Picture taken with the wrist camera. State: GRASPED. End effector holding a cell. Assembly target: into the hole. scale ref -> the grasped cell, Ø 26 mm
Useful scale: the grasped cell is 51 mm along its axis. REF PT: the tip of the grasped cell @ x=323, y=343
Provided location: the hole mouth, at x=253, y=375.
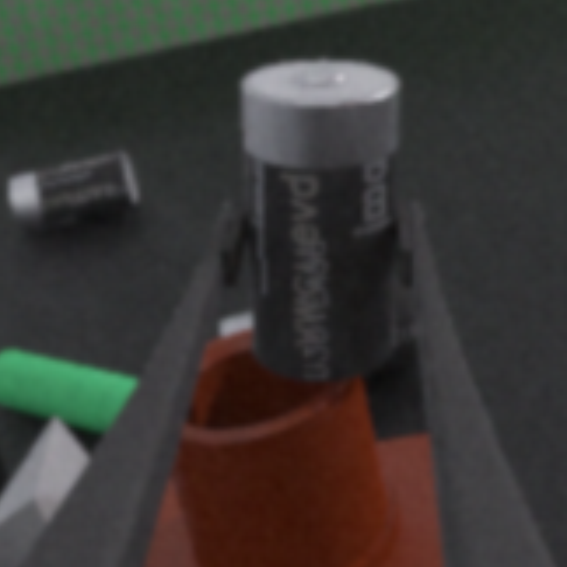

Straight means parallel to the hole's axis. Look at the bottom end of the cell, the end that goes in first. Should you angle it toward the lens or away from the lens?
toward
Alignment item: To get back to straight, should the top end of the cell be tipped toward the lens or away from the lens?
The top end should be tipped 3° away from the lens.
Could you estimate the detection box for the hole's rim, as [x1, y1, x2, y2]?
[176, 334, 329, 422]
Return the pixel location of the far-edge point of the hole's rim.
x=246, y=339
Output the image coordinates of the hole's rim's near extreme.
x=260, y=417
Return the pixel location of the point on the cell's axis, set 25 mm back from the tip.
x=322, y=217
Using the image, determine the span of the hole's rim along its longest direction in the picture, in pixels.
158
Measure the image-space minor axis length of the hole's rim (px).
79
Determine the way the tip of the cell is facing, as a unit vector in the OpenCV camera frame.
[0.00, 0.95, 0.31]
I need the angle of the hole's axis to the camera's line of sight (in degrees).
60
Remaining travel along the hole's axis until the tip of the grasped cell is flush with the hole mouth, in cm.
0.33 cm
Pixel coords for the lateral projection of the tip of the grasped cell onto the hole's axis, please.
x=249, y=359
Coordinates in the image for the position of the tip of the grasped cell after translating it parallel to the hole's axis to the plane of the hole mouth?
x=327, y=359
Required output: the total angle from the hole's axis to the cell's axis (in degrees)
11
